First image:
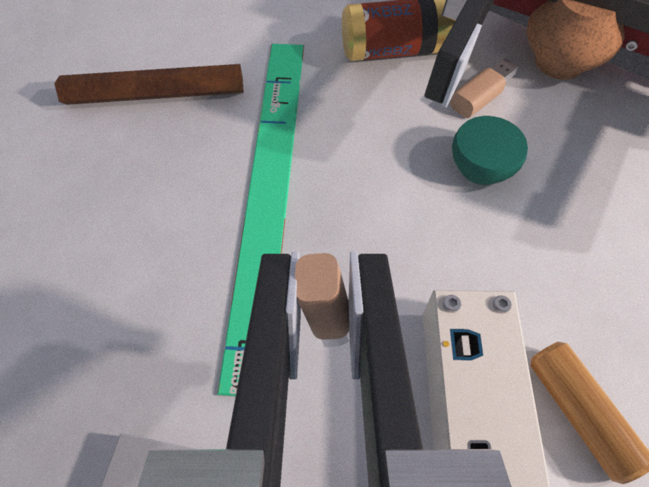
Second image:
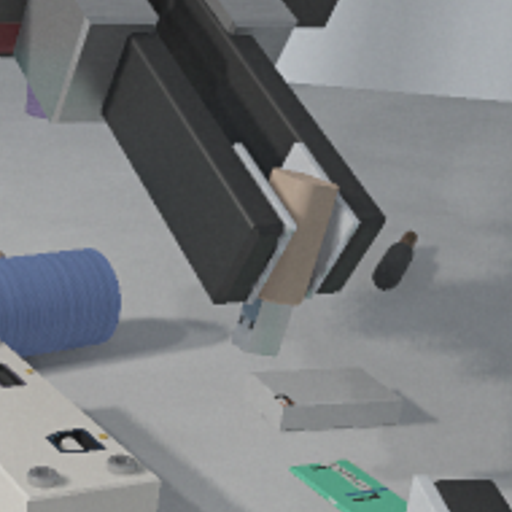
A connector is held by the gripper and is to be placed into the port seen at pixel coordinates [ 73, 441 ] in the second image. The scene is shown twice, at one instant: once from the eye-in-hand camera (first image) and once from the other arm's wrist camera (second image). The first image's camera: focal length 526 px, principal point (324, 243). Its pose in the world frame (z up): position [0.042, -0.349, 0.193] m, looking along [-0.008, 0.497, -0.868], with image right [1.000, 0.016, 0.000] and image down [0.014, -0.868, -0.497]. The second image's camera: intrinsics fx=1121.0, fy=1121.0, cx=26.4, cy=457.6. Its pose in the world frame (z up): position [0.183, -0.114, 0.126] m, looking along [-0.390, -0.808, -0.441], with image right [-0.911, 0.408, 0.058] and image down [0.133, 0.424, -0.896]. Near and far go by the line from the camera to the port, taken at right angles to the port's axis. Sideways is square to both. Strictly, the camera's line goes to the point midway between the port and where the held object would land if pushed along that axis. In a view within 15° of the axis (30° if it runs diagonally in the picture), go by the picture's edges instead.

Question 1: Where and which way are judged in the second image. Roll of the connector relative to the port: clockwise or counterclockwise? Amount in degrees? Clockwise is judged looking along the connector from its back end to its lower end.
1 degree counterclockwise
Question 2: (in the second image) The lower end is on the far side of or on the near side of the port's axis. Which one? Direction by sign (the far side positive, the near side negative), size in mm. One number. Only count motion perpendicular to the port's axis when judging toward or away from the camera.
24.9
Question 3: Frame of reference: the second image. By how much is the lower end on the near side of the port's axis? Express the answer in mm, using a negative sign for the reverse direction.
-24.9
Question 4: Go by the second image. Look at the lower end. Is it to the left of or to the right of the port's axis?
Right
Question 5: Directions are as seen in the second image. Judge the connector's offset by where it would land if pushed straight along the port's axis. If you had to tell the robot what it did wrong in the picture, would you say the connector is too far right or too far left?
I'd say it's too far right.
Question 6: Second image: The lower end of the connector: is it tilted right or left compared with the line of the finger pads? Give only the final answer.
Left
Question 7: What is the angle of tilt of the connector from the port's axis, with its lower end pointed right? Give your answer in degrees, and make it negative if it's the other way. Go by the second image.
-8
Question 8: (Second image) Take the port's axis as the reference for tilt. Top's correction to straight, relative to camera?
4° toward the camera.
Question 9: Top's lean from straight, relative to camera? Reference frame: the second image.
4° away from the camera.
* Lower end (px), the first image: (336, 333)
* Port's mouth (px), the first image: (466, 344)
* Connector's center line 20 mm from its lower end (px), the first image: (326, 305)
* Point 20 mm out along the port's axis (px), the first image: (483, 321)
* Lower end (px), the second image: (252, 349)
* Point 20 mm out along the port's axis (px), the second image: (81, 347)
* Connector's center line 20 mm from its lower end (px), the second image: (280, 257)
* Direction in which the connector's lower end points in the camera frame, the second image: [-0.21, 0.89, 0.40]
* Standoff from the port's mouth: 14.5 mm
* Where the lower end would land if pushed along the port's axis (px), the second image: (242, 412)
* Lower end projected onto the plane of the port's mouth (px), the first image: (335, 349)
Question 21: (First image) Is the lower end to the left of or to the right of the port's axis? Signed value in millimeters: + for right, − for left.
-37.6
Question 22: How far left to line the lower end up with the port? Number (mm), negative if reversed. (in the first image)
-37.6
